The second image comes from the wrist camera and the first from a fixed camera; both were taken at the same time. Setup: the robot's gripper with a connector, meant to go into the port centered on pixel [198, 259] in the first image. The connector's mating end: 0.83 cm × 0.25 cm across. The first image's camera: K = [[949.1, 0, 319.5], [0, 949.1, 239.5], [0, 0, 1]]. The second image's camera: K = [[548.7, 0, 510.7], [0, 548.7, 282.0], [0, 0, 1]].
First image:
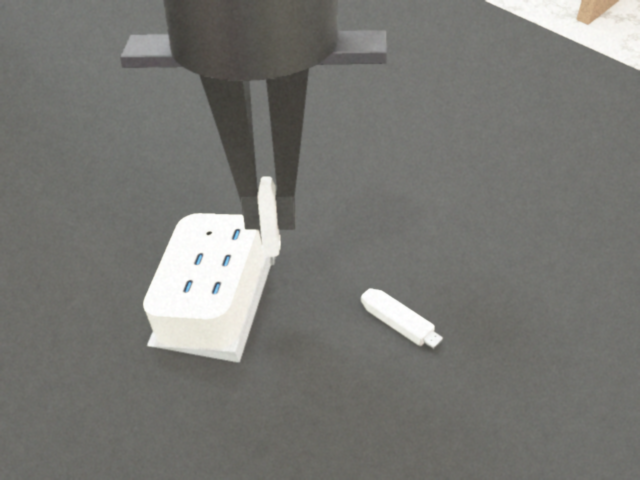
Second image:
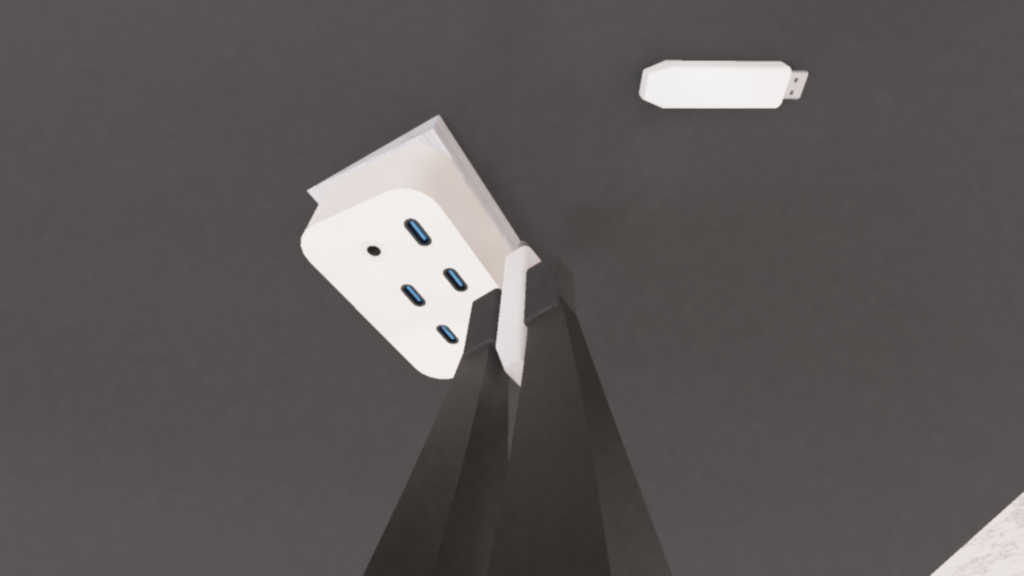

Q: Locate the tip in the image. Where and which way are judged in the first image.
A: [272, 260]
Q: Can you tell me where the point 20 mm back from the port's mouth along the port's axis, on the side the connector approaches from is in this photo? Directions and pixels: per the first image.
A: [190, 231]
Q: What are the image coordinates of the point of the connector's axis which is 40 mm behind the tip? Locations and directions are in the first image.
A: [267, 195]
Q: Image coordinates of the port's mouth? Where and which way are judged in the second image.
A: [413, 295]
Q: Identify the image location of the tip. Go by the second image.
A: [528, 251]
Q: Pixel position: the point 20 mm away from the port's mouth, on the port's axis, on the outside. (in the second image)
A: [400, 345]
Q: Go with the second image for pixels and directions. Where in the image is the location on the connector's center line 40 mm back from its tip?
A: [524, 347]
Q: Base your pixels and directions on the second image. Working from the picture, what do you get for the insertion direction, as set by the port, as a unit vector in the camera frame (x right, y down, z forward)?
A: [0.05, -0.68, 0.73]
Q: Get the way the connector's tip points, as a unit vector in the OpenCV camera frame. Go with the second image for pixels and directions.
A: [0.05, -0.57, 0.82]
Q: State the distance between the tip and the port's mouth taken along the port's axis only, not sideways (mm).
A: 1 mm
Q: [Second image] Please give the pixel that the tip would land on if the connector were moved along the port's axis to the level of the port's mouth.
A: [528, 250]
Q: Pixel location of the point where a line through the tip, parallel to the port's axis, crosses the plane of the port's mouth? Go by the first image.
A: [272, 261]
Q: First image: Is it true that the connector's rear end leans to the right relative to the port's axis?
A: Yes
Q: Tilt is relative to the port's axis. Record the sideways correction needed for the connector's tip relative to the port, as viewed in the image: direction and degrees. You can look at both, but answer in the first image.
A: Right, 6°
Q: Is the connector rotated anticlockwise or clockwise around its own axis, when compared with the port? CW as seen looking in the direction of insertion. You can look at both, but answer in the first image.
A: Anticlockwise
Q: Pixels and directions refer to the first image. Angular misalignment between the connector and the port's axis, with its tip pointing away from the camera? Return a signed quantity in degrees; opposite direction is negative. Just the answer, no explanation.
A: -5
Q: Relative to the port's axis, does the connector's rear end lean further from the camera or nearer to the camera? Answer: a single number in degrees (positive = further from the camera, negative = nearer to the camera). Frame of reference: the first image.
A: 5
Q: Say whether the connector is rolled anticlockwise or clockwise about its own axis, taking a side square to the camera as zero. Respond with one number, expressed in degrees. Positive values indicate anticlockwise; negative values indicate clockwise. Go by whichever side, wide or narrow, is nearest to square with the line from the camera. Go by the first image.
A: -8
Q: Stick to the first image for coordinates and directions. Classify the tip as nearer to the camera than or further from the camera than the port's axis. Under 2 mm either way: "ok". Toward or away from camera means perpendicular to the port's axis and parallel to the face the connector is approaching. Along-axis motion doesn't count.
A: Nearer
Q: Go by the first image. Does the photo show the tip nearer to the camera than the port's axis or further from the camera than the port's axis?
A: Nearer
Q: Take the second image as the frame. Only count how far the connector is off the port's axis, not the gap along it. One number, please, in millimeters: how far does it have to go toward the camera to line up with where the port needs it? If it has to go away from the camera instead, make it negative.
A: -25 mm
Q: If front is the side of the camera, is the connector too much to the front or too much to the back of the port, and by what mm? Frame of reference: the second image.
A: Too much to the front, 25 mm.
